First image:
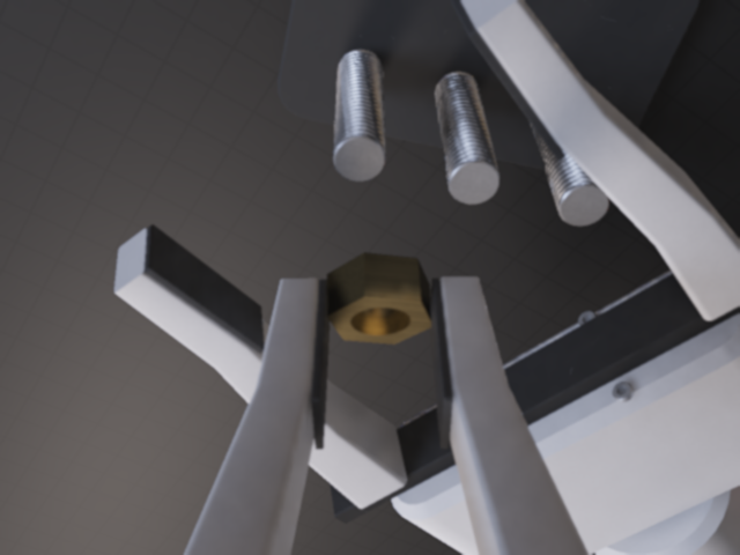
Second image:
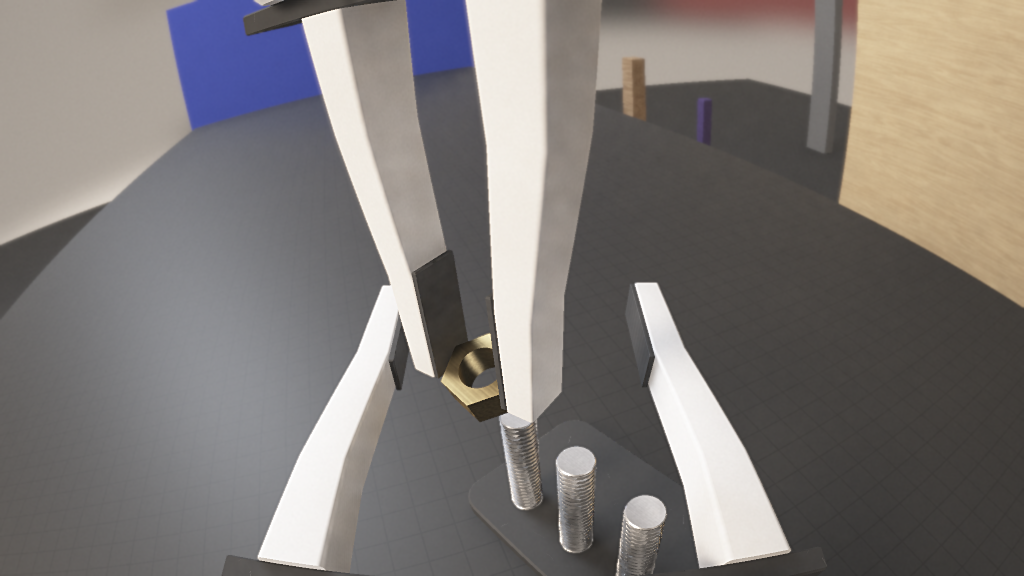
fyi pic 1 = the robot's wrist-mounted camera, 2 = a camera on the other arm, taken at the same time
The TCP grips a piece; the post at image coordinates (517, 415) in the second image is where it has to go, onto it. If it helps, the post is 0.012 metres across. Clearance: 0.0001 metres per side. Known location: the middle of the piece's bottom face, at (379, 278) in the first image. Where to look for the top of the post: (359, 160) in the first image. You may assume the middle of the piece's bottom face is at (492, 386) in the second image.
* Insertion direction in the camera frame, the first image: [0.00, -0.63, 0.78]
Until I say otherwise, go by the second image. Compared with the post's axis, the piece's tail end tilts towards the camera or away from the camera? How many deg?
16 degrees towards
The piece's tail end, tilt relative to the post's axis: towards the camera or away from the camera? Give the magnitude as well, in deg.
16 degrees towards
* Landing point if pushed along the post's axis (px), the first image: (377, 209)
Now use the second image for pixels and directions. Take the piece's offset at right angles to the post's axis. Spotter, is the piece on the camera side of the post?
Yes
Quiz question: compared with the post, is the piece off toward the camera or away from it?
Toward it
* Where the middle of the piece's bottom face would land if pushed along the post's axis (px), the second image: (502, 446)
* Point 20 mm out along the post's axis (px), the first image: (359, 211)
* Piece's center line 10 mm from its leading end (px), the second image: (480, 367)
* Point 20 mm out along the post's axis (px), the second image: (511, 368)
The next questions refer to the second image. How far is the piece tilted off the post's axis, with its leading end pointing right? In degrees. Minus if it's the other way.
13
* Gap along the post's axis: 25.0 mm
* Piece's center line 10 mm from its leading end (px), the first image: (380, 320)
